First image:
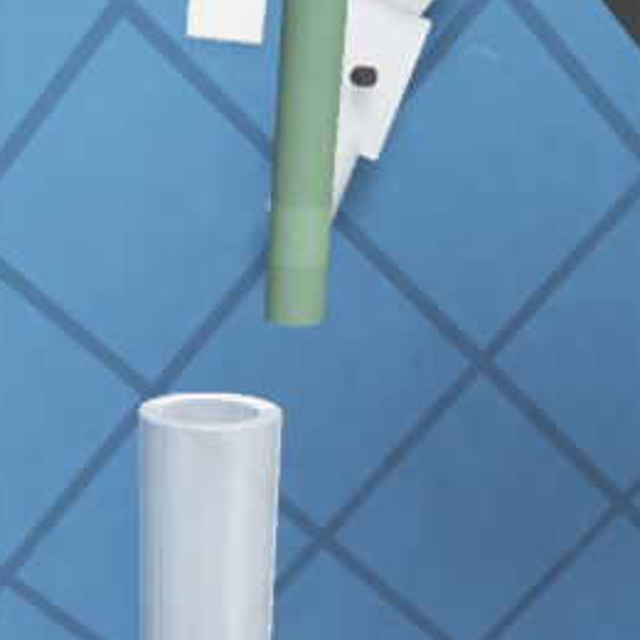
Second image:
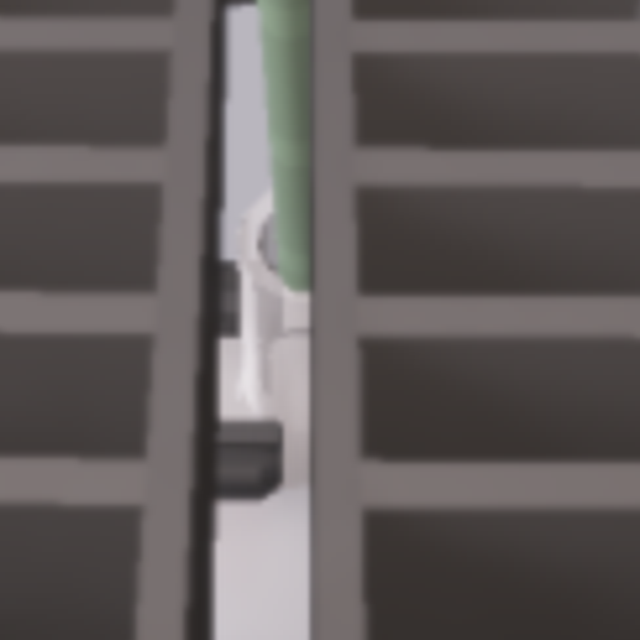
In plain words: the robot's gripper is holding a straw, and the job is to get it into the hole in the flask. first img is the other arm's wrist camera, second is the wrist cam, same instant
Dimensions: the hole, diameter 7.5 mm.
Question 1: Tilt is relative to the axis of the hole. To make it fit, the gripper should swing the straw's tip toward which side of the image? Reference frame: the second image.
Left
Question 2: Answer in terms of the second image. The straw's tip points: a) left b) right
b
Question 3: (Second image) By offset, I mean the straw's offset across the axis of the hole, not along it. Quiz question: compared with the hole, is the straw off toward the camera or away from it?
Toward it
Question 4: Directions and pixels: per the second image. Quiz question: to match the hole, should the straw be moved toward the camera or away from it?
Away from it
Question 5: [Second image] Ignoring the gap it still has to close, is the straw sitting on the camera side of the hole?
Yes
